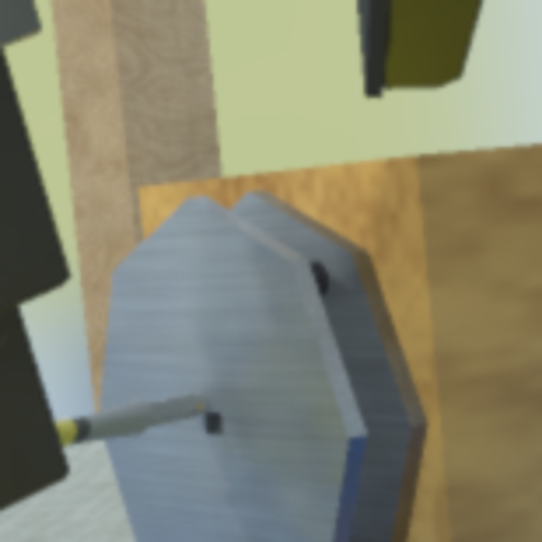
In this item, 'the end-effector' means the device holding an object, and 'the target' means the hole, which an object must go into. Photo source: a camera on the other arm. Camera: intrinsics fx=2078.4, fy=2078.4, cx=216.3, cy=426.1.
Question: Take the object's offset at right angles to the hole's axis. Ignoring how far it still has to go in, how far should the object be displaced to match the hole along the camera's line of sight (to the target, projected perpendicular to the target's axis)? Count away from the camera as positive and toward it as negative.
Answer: -2.8 mm

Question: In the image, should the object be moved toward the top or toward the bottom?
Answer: Bottom

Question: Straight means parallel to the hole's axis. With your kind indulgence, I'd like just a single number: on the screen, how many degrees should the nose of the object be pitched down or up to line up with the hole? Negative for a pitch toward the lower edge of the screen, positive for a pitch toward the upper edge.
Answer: -3°

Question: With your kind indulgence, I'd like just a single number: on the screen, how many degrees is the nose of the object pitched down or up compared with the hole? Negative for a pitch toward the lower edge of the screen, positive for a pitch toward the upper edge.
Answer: +3°
